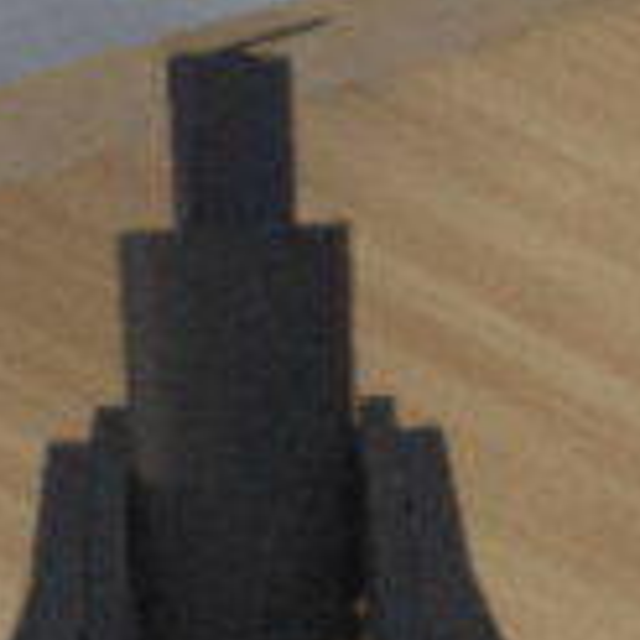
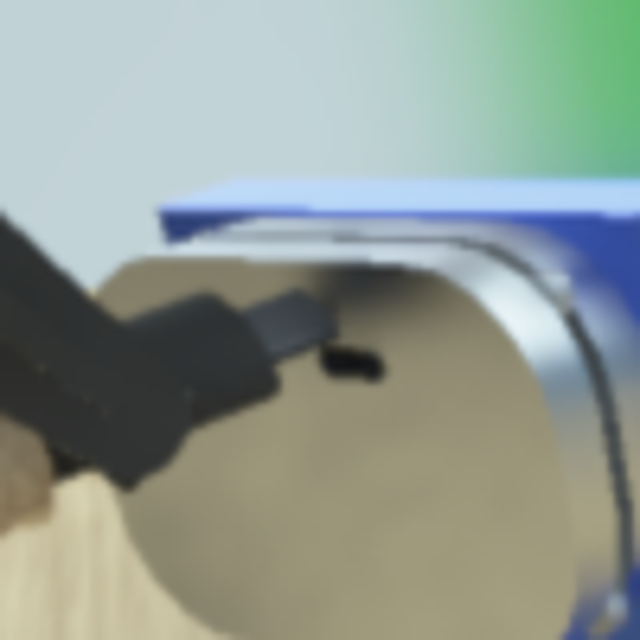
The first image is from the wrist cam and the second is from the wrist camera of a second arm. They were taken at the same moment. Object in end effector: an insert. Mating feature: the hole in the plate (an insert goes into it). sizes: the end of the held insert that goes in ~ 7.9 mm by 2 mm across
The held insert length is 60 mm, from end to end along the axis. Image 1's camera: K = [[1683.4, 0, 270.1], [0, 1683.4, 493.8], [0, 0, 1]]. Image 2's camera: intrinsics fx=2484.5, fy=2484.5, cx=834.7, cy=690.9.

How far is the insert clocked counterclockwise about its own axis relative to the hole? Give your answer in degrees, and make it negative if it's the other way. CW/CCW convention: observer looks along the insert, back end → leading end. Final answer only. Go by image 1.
-30.6

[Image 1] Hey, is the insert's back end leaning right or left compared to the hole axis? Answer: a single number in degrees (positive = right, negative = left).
-14.0

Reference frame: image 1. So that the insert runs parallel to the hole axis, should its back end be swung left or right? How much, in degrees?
right, 14.0 degrees

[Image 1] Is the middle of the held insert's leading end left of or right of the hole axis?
left

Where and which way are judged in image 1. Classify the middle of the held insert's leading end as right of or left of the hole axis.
left

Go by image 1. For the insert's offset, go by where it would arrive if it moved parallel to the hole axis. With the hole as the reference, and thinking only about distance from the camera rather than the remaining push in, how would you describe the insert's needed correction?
Further from the camera

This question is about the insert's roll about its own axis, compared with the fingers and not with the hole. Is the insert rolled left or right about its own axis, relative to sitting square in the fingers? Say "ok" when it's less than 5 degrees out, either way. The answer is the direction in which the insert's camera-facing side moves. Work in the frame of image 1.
right
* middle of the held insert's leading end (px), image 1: [229, 54]
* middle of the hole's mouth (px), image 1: [256, 41]
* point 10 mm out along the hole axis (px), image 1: [303, 205]
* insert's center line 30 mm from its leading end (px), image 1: [250, 576]
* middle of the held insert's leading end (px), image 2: [318, 313]
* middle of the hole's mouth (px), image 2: [351, 364]
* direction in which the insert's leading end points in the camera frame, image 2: [0.72, -0.40, 0.57]
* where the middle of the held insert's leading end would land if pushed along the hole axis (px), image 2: [326, 310]
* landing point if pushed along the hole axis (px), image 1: [224, 35]
